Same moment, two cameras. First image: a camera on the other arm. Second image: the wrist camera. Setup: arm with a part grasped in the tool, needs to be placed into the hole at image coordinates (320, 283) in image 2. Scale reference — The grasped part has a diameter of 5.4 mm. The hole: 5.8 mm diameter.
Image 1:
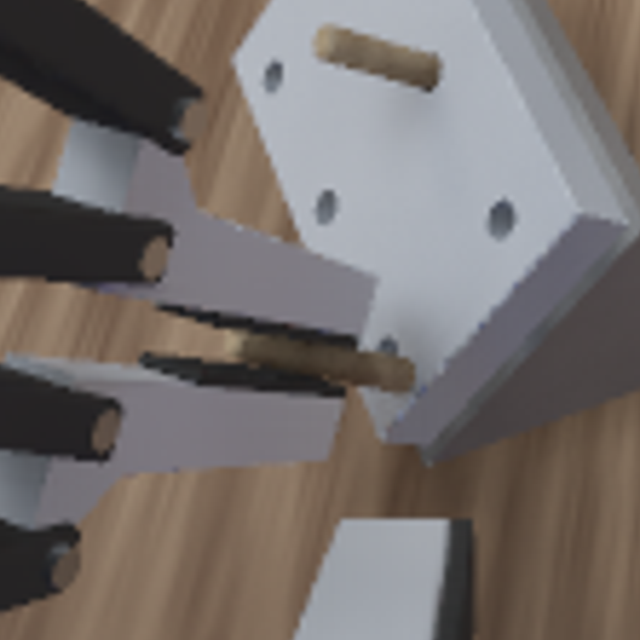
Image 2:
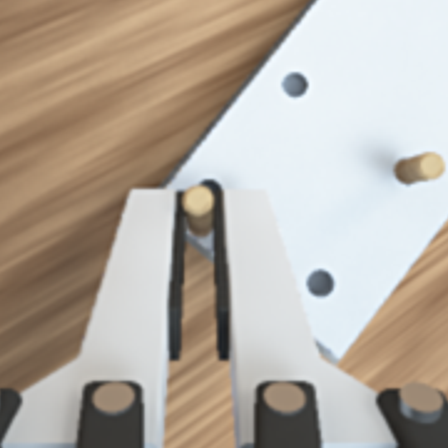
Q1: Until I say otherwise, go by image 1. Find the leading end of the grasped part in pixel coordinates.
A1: x=408, y=377
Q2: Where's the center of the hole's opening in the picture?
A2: x=501, y=220
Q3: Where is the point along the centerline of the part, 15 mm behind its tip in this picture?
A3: x=315, y=357
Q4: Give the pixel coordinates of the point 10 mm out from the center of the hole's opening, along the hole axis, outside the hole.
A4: x=445, y=208
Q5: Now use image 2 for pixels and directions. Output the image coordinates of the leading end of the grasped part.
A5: x=200, y=225
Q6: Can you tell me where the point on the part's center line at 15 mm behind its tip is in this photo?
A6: x=199, y=212
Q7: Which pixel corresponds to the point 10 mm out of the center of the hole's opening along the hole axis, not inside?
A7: x=325, y=289
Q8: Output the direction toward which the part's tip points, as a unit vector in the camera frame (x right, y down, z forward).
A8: [0.02, 0.34, 0.94]
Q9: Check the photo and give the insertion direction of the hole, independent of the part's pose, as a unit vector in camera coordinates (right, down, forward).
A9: [0.08, 0.16, 0.98]
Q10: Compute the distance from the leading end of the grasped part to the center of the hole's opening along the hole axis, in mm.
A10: 0.5
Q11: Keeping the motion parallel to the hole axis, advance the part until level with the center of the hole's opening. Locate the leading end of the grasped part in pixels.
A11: x=200, y=225
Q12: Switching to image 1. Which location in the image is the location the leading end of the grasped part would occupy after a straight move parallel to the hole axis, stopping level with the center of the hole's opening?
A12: x=411, y=378
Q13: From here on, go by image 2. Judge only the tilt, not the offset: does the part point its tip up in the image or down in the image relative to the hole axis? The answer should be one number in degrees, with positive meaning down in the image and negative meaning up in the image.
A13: +11
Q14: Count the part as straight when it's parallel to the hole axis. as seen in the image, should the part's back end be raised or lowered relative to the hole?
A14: it should be lowered.
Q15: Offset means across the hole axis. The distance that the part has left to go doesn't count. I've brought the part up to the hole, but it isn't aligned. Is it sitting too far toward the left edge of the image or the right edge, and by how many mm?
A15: The left edge, 25.1 mm
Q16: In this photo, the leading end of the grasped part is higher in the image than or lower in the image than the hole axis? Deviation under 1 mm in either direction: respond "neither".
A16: Higher
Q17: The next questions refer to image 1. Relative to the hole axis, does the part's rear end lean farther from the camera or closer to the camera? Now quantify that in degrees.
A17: 11 deg farther
